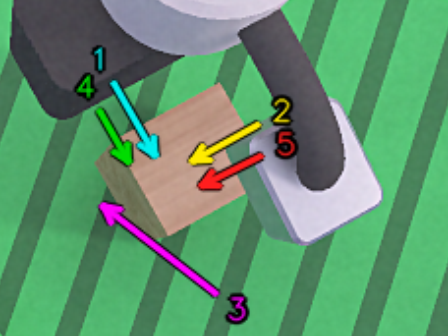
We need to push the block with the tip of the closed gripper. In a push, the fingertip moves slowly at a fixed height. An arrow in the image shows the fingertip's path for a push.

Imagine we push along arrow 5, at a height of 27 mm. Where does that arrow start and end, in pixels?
From (260, 156) to (201, 185)

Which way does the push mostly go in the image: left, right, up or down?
left

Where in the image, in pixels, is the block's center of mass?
(176, 169)

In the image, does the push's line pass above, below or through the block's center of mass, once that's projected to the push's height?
Below it

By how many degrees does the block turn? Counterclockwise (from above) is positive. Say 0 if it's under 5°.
-16
